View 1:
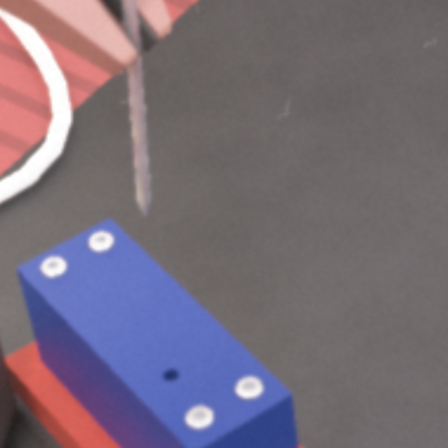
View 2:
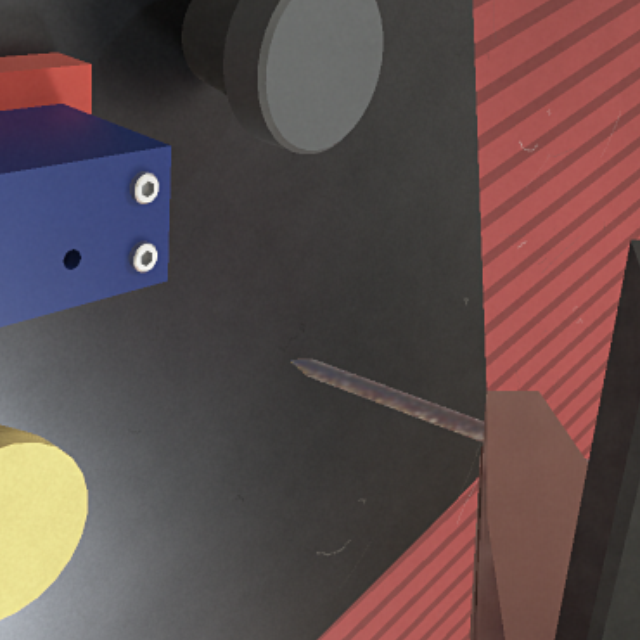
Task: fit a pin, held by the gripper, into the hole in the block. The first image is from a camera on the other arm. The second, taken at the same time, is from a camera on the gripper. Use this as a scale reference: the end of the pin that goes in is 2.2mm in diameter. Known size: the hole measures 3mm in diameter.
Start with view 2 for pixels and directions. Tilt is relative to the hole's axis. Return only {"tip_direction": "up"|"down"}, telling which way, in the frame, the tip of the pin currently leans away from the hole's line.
{"tip_direction": "down"}

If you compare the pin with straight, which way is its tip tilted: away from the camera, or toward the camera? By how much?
Away from the camera, 5 degrees

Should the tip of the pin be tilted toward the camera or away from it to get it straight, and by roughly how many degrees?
Toward the camera, 5°

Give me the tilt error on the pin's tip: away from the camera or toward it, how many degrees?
Away from the camera, 5°

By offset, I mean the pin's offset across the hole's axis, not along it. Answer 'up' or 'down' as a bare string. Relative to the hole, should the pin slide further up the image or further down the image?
down

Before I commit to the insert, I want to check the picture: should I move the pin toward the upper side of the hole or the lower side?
Move it toward the lower side in the picture.

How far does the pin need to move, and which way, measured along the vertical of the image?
1.1 mm toward the bottom

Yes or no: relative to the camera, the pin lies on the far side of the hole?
Yes

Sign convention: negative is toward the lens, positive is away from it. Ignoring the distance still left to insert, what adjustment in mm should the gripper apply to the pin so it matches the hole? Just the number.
-2.5
